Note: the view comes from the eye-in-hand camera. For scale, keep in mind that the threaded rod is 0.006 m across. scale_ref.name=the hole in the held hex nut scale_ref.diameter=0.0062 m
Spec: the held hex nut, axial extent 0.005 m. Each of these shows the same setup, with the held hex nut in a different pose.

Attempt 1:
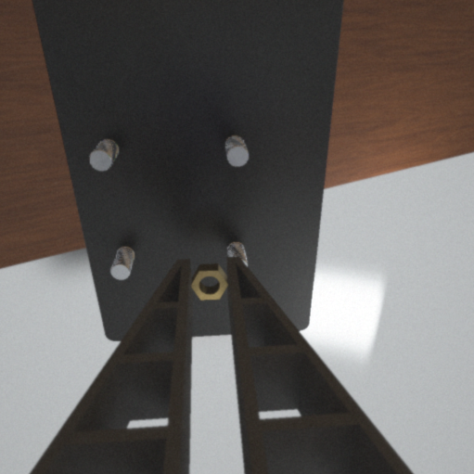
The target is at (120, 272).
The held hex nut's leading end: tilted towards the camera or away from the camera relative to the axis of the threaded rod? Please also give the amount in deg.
5° away

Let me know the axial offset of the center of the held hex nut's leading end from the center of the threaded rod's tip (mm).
3.9

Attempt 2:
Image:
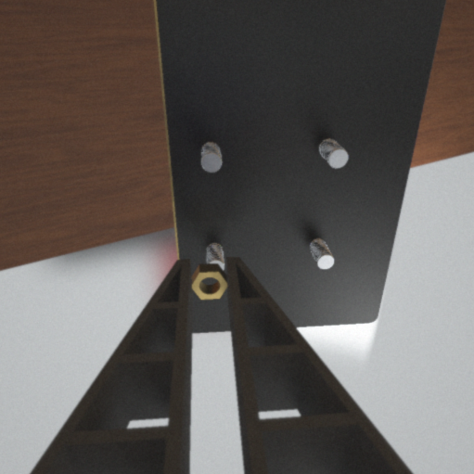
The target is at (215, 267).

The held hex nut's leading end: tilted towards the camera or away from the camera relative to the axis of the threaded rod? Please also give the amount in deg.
0°

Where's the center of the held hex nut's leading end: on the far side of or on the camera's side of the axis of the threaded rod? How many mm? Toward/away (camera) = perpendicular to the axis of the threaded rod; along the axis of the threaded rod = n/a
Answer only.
2.5 mm to the camera's side

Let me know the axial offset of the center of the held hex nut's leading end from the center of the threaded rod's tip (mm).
8.8

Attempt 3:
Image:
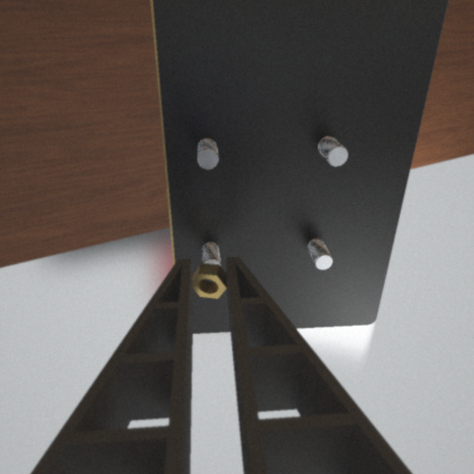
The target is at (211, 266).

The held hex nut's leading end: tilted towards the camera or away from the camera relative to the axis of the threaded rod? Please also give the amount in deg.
10° towards

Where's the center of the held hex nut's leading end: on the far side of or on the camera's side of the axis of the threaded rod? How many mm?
1.2 mm to the camera's side

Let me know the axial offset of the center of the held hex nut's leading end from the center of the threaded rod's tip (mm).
6.3

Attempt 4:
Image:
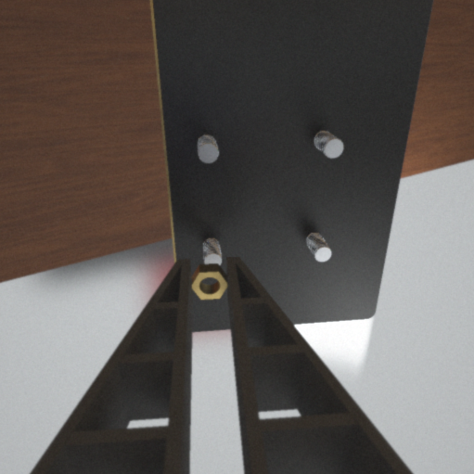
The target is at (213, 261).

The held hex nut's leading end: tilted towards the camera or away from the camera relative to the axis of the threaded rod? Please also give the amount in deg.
2° towards

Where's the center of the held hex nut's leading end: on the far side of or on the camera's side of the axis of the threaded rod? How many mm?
0.1 mm to the far side

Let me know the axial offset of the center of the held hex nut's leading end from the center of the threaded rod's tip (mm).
9.0

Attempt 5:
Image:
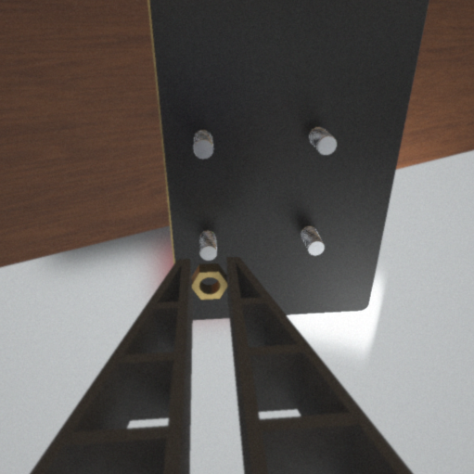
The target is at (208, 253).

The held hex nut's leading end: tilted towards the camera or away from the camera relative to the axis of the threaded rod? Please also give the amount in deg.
0°

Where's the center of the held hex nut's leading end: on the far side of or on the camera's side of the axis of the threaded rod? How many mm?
0.0 mm

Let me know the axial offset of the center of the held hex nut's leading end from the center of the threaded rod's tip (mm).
14.0

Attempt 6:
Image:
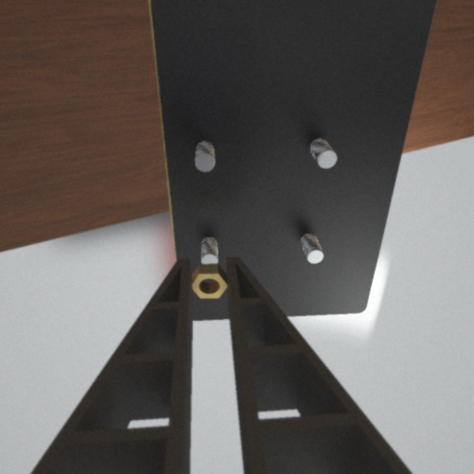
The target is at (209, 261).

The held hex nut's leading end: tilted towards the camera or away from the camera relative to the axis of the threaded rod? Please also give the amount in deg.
4° towards

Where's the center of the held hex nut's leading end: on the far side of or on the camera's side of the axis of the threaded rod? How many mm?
5.0 mm to the camera's side

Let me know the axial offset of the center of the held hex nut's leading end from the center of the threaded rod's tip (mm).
15.0

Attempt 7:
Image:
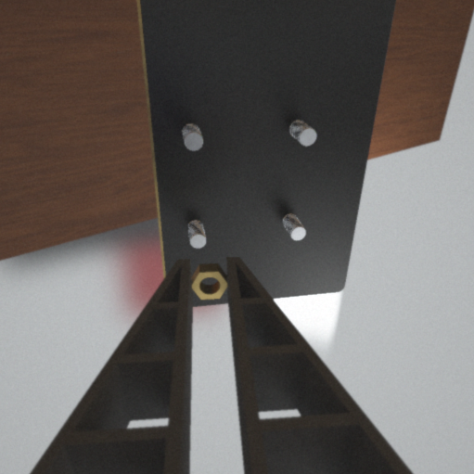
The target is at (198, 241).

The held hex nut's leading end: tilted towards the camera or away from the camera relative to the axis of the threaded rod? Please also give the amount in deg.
2° away

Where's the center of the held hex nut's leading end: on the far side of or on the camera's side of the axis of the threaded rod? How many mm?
0.2 mm to the far side

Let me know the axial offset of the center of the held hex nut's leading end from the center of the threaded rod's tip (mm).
22.3

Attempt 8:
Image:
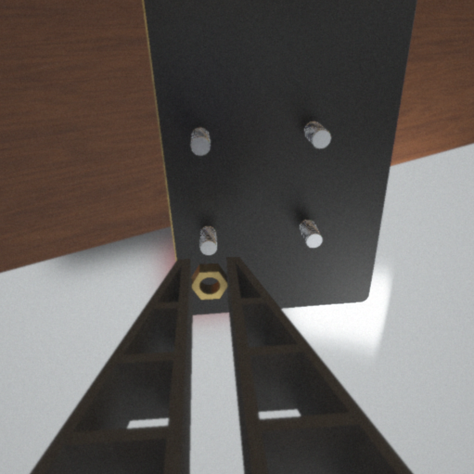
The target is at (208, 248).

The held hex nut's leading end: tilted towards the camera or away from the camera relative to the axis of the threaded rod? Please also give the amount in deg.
0°

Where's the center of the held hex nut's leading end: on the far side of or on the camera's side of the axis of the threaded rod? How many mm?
0.0 mm

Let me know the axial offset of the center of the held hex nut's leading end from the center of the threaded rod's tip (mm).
17.4
